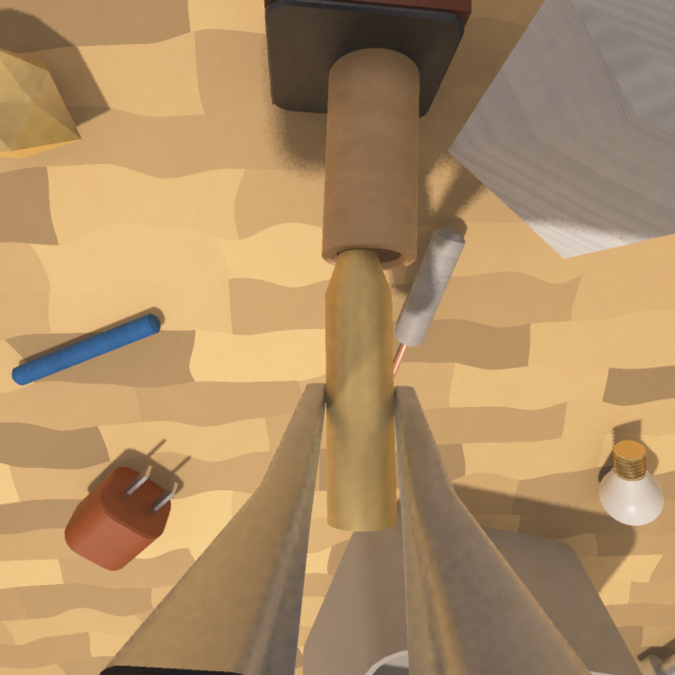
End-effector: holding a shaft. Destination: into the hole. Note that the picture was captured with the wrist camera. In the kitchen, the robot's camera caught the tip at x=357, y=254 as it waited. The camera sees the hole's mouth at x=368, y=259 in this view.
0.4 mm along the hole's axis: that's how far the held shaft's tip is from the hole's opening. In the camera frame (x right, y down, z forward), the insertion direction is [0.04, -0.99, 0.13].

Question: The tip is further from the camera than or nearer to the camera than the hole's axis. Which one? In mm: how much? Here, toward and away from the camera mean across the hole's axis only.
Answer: nearer, 5.1 mm

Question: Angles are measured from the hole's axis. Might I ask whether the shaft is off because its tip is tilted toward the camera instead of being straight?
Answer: Yes

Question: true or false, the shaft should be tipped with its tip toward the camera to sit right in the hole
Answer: false
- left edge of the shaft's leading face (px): x=339, y=255
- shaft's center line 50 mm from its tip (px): x=360, y=459
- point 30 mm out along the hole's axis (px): x=365, y=375
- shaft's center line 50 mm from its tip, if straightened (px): x=351, y=460
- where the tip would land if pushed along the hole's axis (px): x=357, y=253
